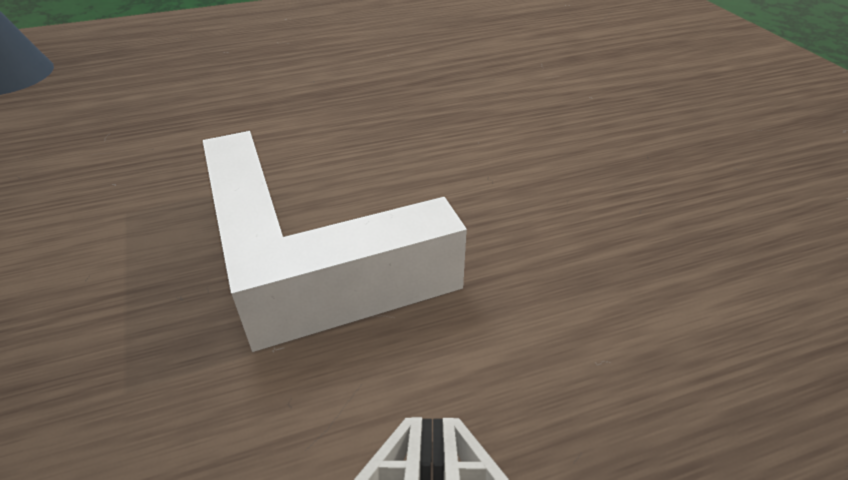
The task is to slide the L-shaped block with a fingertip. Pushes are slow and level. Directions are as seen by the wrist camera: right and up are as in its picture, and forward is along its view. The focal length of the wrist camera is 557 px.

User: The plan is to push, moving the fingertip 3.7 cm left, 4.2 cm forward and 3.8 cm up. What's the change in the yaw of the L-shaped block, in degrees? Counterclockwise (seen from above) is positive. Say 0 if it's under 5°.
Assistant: 0

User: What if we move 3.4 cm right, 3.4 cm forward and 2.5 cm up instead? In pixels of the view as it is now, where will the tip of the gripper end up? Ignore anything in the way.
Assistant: (542, 306)

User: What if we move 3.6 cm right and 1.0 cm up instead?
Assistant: (579, 385)
